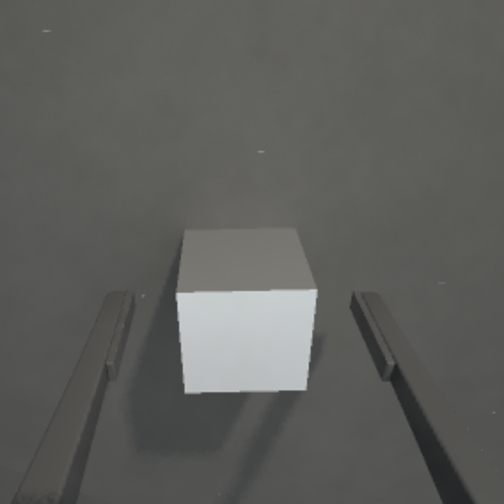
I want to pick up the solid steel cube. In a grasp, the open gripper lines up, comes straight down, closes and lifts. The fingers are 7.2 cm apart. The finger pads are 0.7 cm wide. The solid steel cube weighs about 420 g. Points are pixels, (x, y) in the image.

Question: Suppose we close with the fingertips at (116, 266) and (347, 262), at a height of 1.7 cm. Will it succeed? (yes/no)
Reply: yes
